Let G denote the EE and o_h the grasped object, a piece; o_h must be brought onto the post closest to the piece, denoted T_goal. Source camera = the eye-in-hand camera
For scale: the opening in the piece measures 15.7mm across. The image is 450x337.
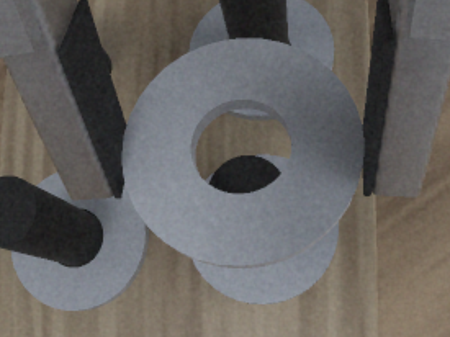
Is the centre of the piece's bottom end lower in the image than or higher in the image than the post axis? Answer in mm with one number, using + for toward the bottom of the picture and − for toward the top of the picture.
-3.5
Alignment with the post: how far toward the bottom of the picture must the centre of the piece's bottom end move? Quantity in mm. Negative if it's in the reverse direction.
+3.5
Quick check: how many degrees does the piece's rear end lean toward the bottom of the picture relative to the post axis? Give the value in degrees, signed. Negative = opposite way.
-1
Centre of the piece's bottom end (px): [243, 153]
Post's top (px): [246, 192]
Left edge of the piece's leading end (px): [129, 158]
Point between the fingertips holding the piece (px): [242, 166]
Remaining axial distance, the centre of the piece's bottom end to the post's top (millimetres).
Unclear when looking along the axis: roughly 6 to 19 mm. A look from the side would help.
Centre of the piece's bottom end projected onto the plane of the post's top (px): [251, 174]
